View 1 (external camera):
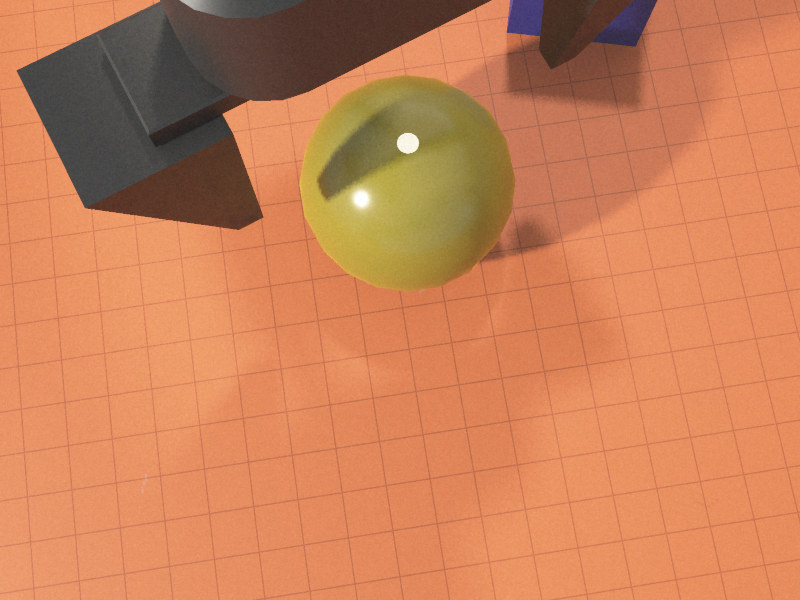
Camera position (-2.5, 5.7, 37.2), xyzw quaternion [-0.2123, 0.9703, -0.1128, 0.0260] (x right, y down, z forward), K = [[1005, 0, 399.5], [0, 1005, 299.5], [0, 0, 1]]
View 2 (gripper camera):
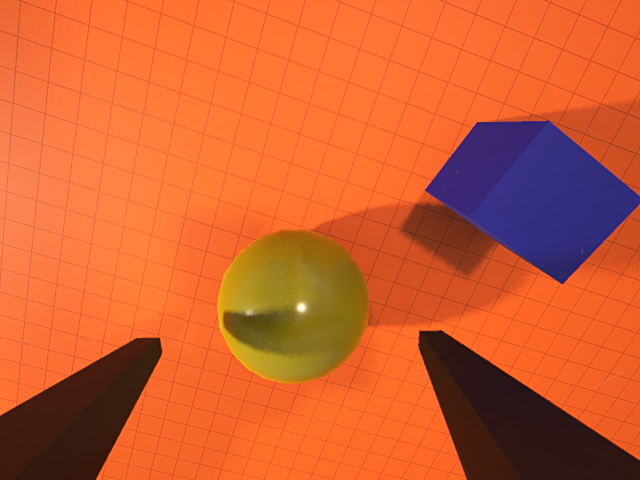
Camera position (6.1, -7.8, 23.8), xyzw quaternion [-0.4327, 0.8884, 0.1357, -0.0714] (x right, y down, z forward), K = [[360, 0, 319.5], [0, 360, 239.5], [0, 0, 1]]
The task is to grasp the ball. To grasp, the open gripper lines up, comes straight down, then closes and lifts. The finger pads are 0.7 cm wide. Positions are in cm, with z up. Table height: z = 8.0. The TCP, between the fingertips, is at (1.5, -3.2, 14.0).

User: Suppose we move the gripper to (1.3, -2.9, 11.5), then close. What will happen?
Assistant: It's held firmly, and lifts cleanly.

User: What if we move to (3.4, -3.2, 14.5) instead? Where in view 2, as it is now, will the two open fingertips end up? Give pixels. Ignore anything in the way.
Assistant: (107, 312) and (388, 305)

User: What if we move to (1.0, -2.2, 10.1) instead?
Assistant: (190, 311) and (380, 306)
